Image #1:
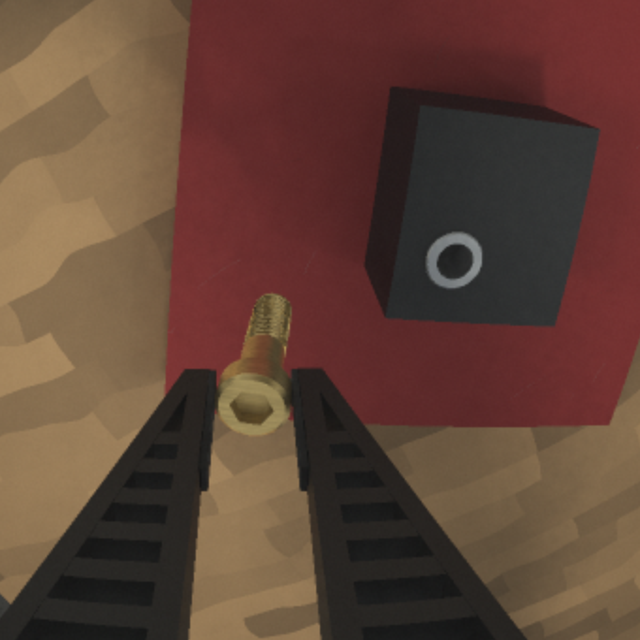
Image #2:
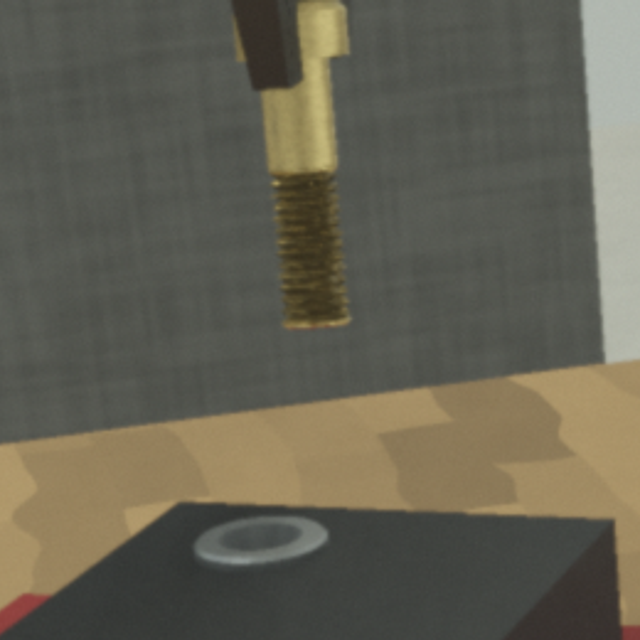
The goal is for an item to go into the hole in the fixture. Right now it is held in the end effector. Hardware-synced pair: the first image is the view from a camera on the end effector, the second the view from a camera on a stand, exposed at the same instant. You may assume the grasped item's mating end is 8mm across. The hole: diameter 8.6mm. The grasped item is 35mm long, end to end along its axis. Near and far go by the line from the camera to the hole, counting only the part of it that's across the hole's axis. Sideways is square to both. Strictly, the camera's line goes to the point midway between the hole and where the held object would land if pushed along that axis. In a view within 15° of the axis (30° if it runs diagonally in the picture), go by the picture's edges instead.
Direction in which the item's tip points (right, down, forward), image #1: [0.12, -0.29, 0.95]
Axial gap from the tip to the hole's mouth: 11 mm
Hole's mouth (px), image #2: (260, 536)
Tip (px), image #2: (316, 323)
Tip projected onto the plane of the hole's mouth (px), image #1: (271, 287)
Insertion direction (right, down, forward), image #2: [0.06, 0.92, 0.39]
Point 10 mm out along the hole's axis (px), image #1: (468, 279)
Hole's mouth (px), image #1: (455, 261)
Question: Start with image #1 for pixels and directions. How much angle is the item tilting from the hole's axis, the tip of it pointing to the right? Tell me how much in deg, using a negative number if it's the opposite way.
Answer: 7
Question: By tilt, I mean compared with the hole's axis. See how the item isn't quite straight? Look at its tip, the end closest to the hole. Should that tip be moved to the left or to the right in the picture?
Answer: Left
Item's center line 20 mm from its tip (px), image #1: (262, 359)
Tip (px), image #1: (273, 309)
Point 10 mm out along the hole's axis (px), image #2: (249, 442)
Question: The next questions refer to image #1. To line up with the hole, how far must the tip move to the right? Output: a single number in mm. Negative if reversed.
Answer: 40
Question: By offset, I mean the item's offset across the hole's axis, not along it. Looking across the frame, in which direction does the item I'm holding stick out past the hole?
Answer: To the left.
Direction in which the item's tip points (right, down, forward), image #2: [0.06, 0.96, 0.27]
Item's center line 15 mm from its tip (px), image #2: (304, 189)
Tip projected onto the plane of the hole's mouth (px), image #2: (326, 417)
